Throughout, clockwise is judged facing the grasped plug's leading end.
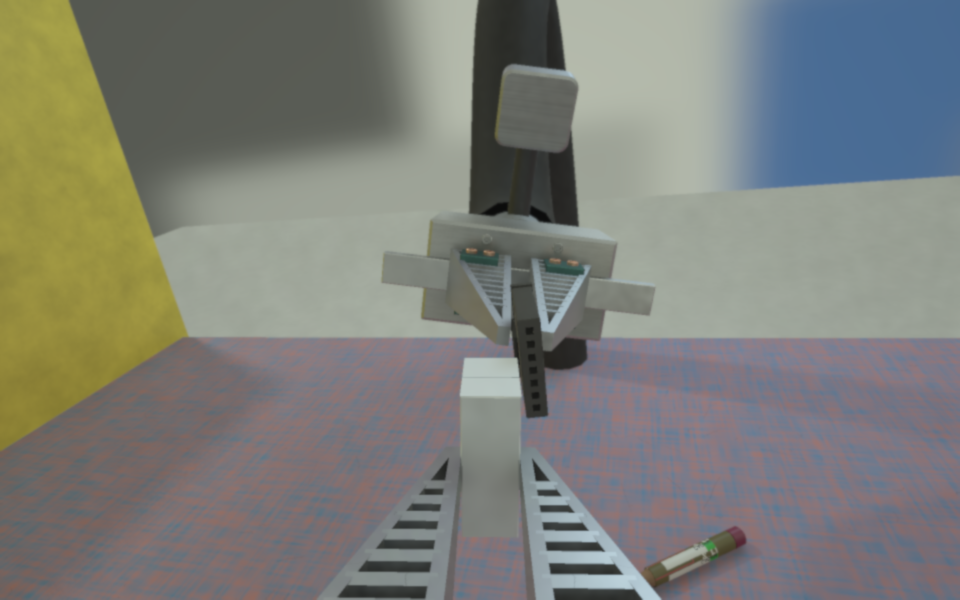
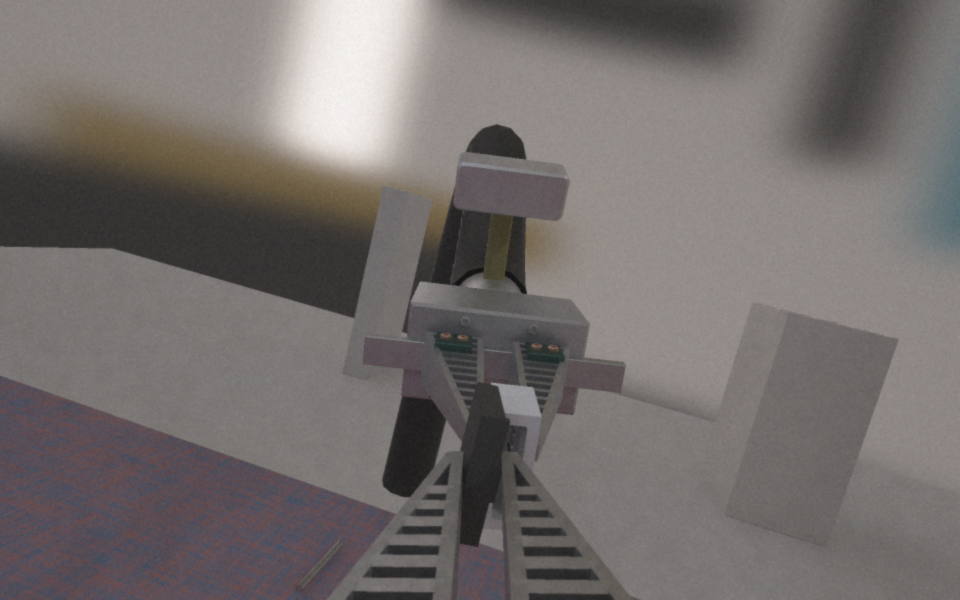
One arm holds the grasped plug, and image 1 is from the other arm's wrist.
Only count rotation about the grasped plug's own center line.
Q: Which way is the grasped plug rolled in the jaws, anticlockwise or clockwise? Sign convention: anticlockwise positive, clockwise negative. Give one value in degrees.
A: +12.9
